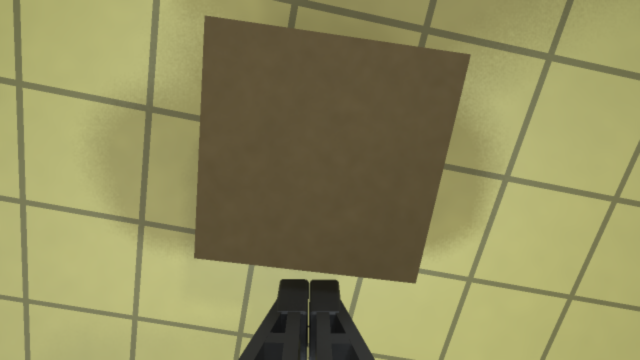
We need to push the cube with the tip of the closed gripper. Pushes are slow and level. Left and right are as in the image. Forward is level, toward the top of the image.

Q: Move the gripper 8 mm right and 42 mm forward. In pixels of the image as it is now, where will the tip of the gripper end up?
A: (338, 159)

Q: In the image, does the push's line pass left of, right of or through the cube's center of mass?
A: Right of it

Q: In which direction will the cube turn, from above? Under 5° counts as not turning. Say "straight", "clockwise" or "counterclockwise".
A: counterclockwise
